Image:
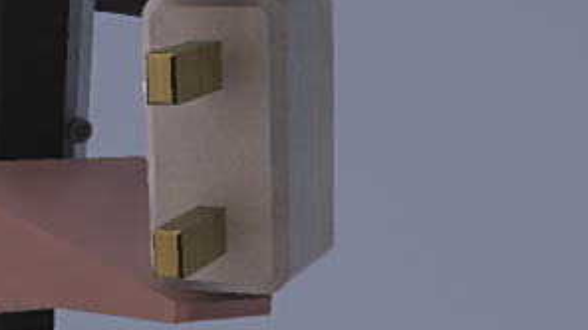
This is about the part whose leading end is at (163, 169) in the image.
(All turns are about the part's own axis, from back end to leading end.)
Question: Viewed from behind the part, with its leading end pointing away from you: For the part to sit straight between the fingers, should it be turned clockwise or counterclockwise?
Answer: Counterclockwise

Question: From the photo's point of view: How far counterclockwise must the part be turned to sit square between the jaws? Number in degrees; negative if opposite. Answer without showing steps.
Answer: -8
